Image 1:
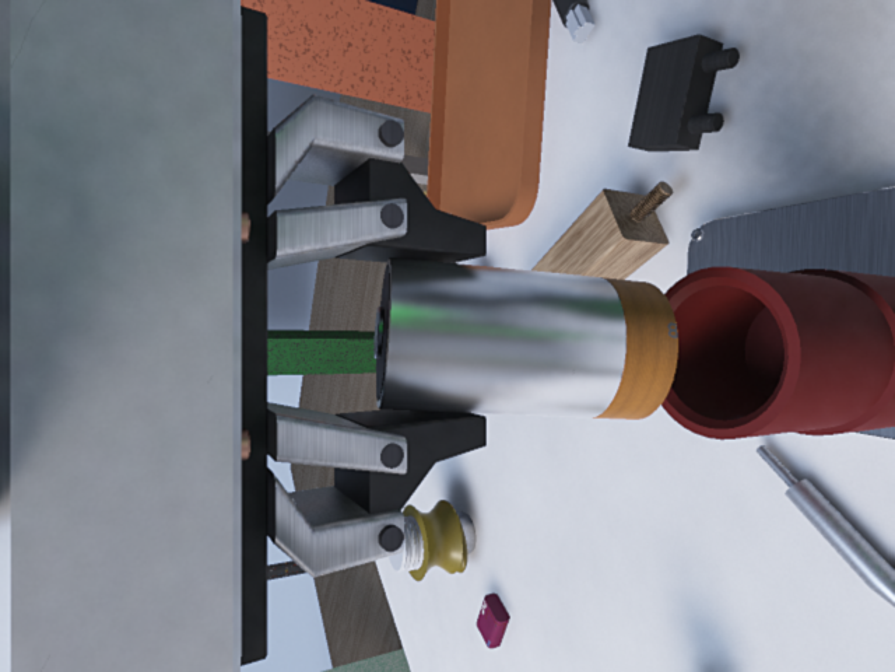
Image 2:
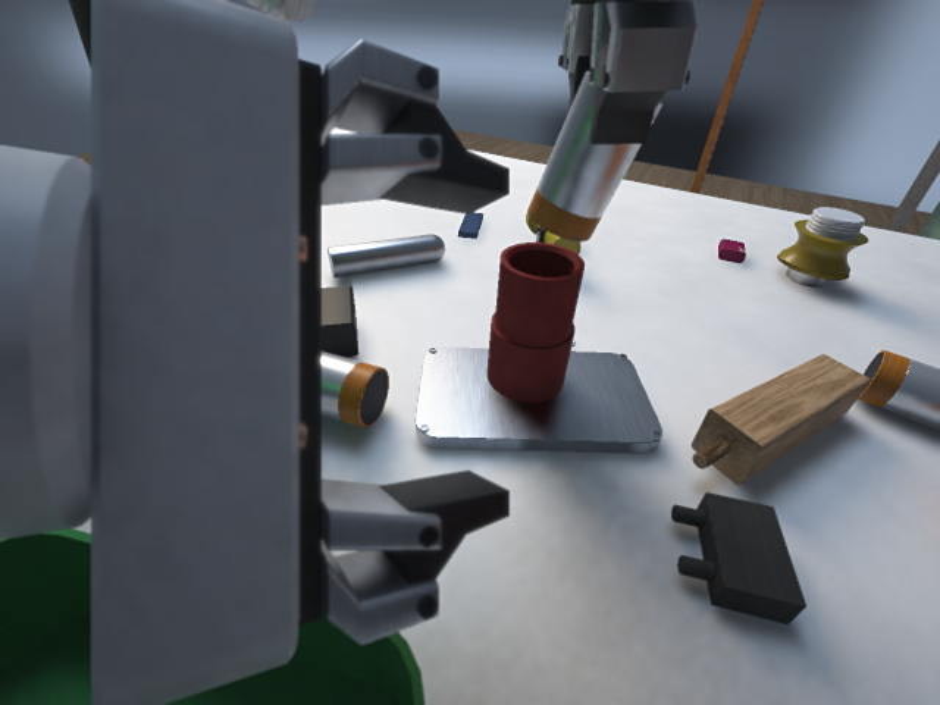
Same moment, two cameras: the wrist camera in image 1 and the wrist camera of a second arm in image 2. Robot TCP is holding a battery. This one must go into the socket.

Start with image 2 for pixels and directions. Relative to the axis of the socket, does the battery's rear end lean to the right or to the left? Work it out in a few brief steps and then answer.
Tip at [559, 223]
30 mm back along its center line: [588, 162]
If it were straight, that would be at [569, 157]
The difference has a component of 19.2 px to the right
At about 2.32 px/mm, that's 19.2 / 2.32 = 8.3 mm
Its rear end leans asin(8.3 / 30) = 16° that way, so its tip points to the left
Final answer: Right
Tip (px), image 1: [636, 350]
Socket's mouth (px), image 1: [710, 352]
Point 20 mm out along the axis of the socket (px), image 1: [652, 353]
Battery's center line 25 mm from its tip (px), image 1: [538, 343]
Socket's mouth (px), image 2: [542, 259]
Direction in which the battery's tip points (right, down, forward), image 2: [-0.32, 0.73, 0.60]
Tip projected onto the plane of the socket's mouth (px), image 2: [553, 260]
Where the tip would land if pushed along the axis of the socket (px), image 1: [692, 350]
